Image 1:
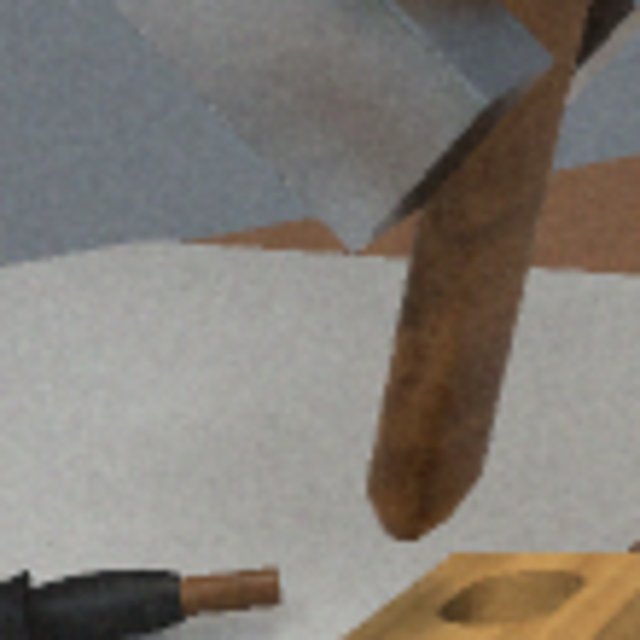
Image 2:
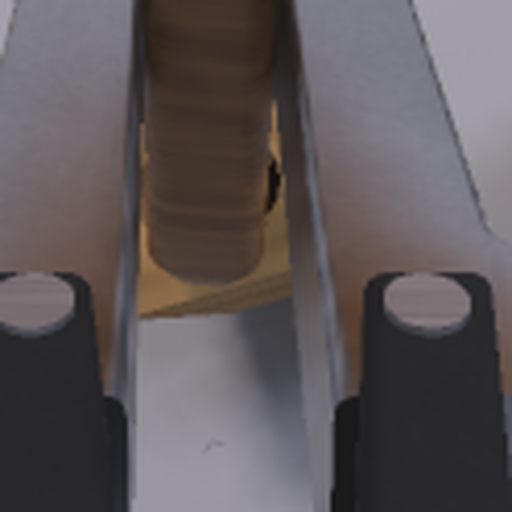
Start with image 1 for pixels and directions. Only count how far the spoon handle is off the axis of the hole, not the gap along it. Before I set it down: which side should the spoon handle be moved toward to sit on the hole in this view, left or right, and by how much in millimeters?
Right, 7 millimeters
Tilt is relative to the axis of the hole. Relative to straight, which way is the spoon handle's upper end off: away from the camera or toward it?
Its upper end is off toward the camera.
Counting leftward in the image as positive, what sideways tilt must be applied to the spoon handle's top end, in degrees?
14°
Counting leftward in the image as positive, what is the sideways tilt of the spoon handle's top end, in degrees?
-14°
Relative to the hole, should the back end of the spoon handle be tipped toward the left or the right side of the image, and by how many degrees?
Toward the left side, 14 degrees
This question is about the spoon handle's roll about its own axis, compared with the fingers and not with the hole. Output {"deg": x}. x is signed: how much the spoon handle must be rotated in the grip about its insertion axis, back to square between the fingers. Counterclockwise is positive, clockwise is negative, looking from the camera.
{"deg": 7}
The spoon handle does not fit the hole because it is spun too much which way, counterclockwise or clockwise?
clockwise
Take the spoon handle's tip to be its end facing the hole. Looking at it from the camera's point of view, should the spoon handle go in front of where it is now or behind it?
front
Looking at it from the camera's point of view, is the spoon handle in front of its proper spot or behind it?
behind
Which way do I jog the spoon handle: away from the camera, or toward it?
toward
